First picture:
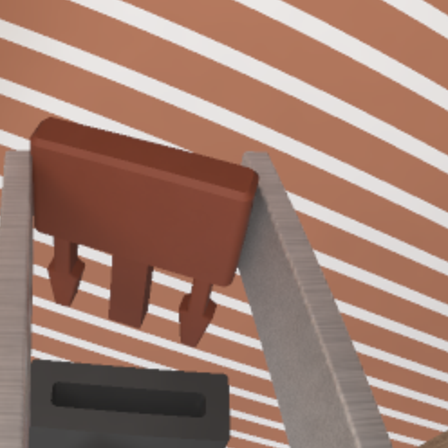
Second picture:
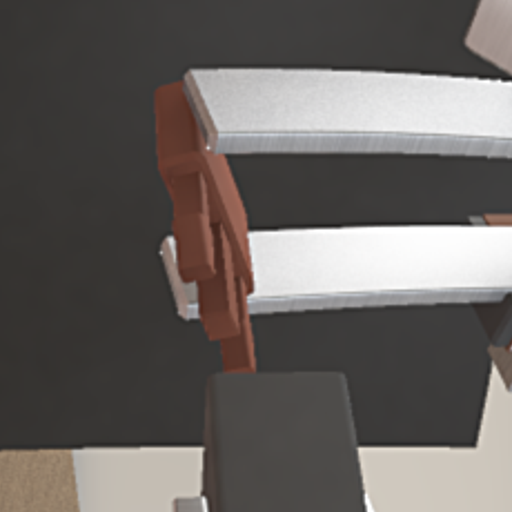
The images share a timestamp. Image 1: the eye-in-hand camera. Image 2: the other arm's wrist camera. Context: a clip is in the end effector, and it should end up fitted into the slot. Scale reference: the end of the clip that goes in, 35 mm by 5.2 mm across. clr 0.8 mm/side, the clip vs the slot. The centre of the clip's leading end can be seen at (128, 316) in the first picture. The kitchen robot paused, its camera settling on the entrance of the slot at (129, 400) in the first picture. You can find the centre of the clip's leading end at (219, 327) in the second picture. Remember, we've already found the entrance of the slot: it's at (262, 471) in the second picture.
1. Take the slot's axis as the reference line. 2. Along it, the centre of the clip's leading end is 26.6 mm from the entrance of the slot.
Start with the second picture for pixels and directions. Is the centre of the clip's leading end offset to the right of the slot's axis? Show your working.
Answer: Leading end at (219, 327), slot at (262, 471)
Gap along the axis ≈ 26.6 mm
Pushed straight in, it lands at (231, 460)
Its miss has a component of 29.8 px left
Scale that way ≈ 6.58 px/mm
Offset = 29.8 / 6.58 = 4.5 mm
Final answer: no

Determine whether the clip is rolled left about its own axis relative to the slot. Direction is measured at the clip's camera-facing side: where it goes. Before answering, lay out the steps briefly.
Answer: Across its leading end, its midline runs from (204, 330) to (235, 324)
Matched to the slot, that would run from (204, 327) to (235, 327)
So it's rolled about 18° left
Final answer: yes

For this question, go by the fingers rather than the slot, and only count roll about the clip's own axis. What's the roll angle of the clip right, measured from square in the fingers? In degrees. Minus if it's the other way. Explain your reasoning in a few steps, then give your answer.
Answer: Across its leading end, its midline runs from (204, 330) to (235, 324)
Square in the fingers, that would run from (204, 326) to (235, 328)
So it's rolled about 24° left
Final answer: -24

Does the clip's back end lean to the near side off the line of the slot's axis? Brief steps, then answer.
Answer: Leading end at (219, 327)
30 mm back along its center line: (208, 205)
If it were straight, that would be at (208, 210)
The difference has a component of 4.2 px to the near side
At about 3.95 px/mm, that's 4.2 / 3.95 = 1.1 mm
Its back end leans asin(1.1 / 30) = 2° that way, so its leading end points to the far side
Final answer: yes

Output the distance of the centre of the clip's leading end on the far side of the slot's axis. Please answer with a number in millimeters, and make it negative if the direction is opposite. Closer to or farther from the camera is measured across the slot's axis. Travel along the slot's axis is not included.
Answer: -3.8
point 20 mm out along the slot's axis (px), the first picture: (138, 354)
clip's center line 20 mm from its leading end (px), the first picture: (134, 253)
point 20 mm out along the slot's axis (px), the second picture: (251, 369)
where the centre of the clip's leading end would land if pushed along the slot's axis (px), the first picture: (116, 381)

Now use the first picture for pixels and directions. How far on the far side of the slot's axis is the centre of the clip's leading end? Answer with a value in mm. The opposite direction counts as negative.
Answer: 4.5

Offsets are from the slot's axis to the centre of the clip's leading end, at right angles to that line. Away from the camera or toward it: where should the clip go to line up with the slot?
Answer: Toward it
